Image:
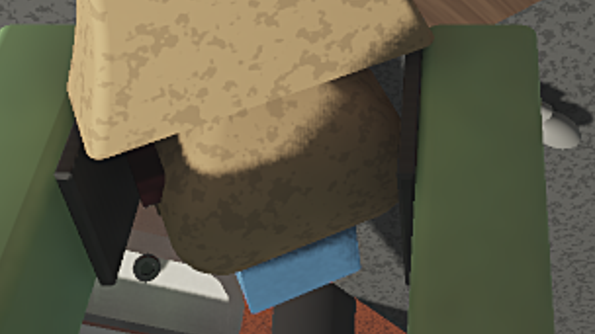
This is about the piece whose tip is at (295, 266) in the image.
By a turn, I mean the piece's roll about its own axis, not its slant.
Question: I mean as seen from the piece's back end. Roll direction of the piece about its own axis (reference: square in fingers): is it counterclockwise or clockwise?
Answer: Counterclockwise
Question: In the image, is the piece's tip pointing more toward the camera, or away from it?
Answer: Away
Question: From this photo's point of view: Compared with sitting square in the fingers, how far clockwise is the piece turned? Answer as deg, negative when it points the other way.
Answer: -27
